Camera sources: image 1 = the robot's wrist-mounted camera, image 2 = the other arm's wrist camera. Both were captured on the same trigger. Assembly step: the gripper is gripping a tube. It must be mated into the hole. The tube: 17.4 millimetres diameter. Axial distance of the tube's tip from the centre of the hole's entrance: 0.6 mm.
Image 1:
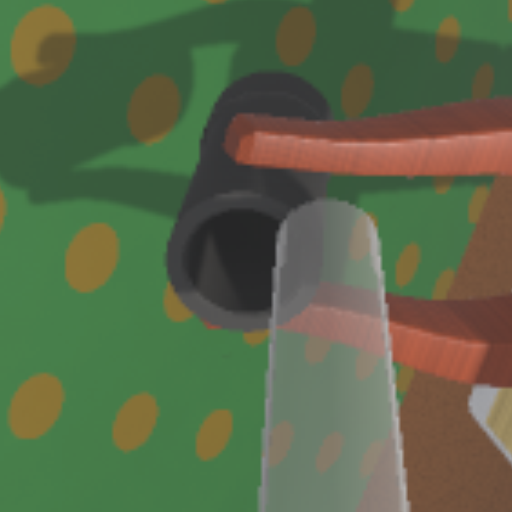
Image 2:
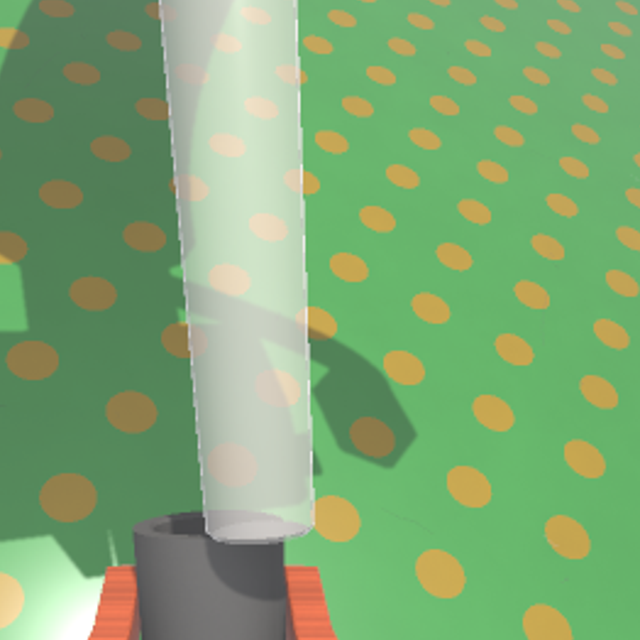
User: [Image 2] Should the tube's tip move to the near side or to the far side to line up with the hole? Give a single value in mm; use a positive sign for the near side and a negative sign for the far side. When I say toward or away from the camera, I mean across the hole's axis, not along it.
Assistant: -12.8

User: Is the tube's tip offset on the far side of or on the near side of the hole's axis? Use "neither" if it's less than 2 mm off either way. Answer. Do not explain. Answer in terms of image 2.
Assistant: Near side

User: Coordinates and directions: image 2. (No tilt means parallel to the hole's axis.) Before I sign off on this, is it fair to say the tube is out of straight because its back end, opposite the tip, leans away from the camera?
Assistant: No

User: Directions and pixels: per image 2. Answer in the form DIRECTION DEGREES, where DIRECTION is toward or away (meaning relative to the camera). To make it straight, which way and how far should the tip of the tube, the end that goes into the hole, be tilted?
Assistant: toward 2.2

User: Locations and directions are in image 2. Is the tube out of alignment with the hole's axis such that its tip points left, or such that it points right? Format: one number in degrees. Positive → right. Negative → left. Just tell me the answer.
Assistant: 1.9

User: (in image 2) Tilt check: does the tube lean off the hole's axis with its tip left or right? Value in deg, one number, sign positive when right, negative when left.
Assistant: 1.9
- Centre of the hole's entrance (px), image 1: (243,264)
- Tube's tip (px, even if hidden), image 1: (327,242)
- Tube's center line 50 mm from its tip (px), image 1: (331,434)
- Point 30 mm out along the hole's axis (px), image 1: (224,360)
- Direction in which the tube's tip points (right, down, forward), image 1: [-0.03, -0.65, 0.76]
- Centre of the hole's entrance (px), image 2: (208,522)
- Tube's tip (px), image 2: (259,531)
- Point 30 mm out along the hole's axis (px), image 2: (199,349)
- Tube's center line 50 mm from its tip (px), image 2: (238,175)
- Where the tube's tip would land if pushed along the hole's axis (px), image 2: (260,535)
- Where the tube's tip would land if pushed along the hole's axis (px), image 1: (327,240)
